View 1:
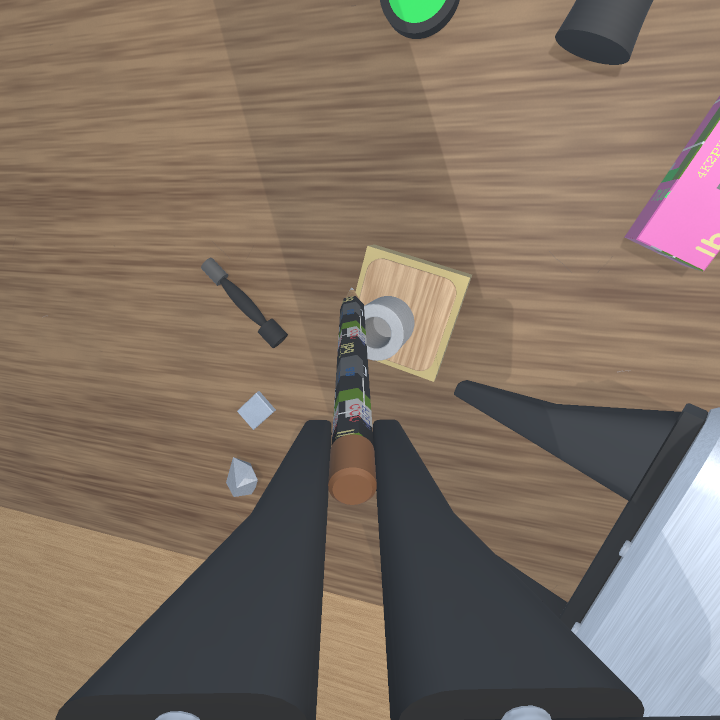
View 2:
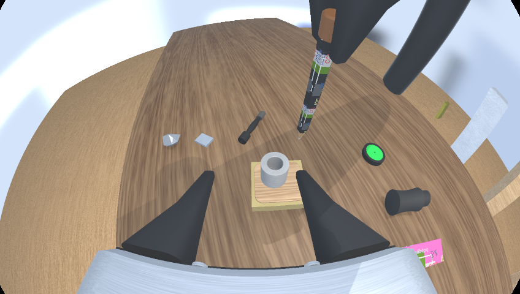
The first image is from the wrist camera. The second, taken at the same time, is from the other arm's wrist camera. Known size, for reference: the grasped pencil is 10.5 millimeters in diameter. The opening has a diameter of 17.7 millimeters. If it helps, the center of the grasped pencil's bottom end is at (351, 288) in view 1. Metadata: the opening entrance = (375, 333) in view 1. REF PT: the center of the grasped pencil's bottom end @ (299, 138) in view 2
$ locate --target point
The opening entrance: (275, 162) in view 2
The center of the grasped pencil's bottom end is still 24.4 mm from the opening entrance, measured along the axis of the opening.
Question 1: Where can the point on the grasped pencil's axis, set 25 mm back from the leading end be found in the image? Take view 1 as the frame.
(352, 306)
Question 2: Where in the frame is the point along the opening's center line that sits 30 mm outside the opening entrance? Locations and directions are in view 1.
(357, 347)
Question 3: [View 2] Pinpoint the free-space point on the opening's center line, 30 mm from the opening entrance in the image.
(276, 144)
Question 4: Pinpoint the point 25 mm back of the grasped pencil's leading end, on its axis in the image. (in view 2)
(302, 128)
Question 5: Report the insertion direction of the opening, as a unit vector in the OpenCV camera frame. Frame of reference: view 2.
[0.02, 0.64, 0.77]
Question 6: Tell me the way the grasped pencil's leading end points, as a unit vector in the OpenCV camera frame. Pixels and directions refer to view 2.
[0.08, 0.33, 0.94]
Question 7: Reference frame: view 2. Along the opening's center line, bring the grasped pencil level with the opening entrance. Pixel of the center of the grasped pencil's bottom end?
(295, 153)
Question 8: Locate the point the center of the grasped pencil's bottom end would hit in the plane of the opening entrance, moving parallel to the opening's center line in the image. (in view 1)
(366, 282)
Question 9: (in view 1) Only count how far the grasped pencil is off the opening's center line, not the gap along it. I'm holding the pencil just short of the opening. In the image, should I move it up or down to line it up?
down
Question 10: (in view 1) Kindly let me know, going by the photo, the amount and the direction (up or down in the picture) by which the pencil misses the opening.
Up, 27.3 mm
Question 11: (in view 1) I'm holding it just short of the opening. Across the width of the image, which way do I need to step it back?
To the right.
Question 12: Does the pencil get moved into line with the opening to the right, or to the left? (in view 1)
right
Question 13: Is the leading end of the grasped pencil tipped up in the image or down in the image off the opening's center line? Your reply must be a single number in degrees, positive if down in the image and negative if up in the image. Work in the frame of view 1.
-10
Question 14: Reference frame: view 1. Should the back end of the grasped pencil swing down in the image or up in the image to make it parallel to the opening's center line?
Up
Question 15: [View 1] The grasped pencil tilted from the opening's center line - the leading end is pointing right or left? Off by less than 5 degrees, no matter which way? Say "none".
Left
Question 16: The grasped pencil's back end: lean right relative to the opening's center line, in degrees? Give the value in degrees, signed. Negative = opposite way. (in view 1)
+19
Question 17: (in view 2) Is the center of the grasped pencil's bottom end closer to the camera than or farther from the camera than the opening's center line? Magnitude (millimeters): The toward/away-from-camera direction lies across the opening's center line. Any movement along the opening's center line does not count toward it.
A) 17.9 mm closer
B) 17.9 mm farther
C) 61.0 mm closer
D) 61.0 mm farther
B
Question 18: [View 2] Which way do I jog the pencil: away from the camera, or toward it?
toward
